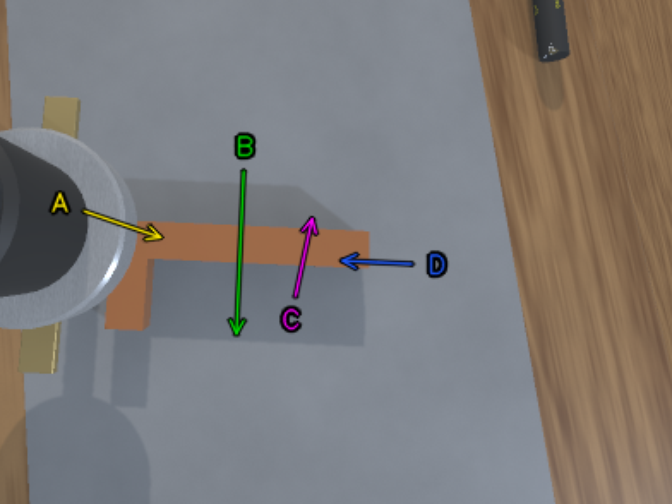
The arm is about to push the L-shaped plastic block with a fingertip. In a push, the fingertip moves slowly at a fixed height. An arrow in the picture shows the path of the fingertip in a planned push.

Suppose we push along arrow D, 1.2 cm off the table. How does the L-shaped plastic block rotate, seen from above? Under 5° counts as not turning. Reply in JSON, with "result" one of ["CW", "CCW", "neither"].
{"result": "neither"}
